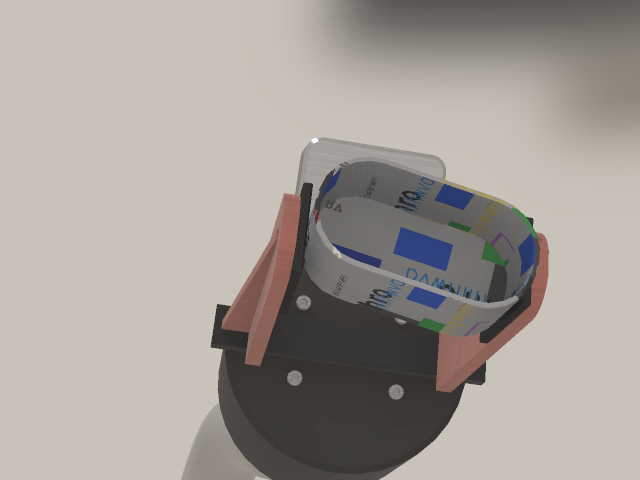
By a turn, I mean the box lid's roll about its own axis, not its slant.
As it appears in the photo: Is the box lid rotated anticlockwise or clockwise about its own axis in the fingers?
Clockwise

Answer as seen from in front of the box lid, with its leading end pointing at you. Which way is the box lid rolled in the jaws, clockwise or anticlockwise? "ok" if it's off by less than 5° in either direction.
Clockwise

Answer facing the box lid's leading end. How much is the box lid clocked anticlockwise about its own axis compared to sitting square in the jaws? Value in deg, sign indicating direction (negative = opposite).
-11
